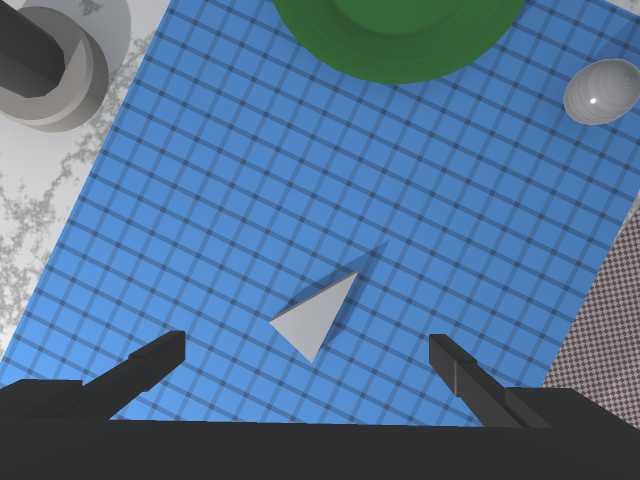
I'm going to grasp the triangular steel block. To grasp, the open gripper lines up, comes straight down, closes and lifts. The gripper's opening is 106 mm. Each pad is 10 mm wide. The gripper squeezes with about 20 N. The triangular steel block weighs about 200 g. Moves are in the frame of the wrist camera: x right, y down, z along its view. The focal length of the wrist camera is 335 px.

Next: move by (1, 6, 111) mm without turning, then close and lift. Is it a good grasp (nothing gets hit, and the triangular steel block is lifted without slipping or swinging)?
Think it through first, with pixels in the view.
Open fingertips: (245, 308) and (383, 309)
Their height above the table: 8 mm
Way in: clear.
The fingers overlap it by 8 mm from their tips.
Width at the pads: 42 mm
Once gripped, the pads press on it about 15° from head-on.
Weight: about 200 g
Center of mass: (313, 316), 6 mm horizontally from the middle of where it's gripped
The pads can hold that.
Answer: Yes

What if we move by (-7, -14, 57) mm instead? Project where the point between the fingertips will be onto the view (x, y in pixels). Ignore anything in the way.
(298, 293)

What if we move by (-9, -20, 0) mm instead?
(284, 301)

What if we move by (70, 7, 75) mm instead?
(417, 320)
